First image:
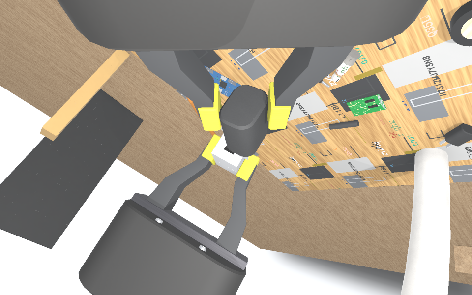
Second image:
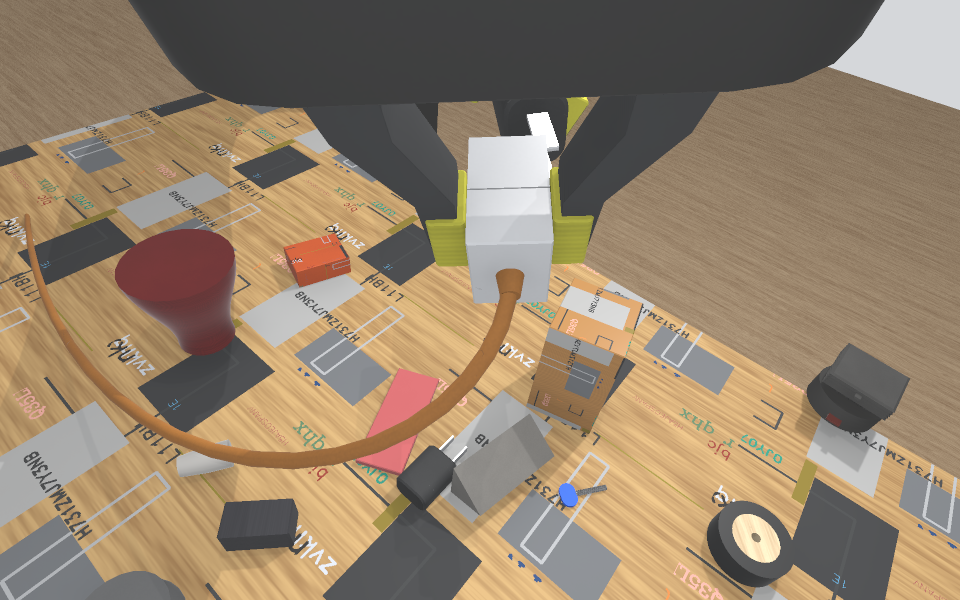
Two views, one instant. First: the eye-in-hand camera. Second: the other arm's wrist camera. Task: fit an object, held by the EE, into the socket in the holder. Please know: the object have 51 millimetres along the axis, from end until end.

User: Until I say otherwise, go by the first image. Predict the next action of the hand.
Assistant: Swing the object's tail end 3.2° right and 10.1° towards the camera, pivoting on its tip. Move the object 10 mm left and 6 mm away from the camera. Then guide it straight in.
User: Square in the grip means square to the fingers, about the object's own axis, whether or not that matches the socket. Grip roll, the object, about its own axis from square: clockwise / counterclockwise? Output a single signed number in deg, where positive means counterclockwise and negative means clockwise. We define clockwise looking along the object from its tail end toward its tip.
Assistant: -29.8
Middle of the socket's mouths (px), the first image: (234,142)
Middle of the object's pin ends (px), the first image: (248,149)
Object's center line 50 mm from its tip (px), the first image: (243,106)
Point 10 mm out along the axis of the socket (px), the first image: (233,137)
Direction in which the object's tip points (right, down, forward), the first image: [0.09, 0.46, 0.88]
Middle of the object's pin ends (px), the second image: (547,168)
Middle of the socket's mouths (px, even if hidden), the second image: (508,173)
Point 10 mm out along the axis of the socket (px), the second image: (507,148)
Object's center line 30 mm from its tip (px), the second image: (529,109)
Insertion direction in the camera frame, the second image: [-0.01, 0.86, -0.51]
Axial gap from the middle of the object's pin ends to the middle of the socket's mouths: 1 mm
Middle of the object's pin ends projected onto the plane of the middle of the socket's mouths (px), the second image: (547,171)
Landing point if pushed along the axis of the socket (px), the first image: (248,150)
